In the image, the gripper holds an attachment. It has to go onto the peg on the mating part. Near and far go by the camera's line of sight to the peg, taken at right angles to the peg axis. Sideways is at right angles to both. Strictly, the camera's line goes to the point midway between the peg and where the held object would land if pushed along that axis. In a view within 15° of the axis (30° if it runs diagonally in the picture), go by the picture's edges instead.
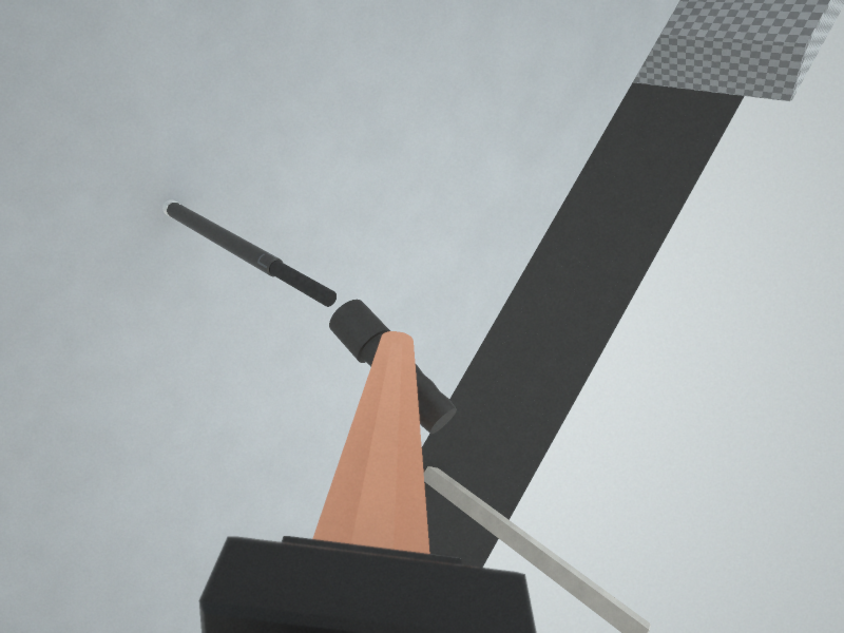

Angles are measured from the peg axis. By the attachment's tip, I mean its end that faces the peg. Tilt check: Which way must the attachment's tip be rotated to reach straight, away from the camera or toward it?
The tip must be rotated 9° away from the camera.
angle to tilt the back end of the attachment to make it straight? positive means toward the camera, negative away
+9°
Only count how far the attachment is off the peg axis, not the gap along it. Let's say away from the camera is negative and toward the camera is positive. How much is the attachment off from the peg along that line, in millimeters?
+3.0 mm
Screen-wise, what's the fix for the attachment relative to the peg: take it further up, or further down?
Take it further up on the screen.
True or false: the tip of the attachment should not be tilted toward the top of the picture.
True
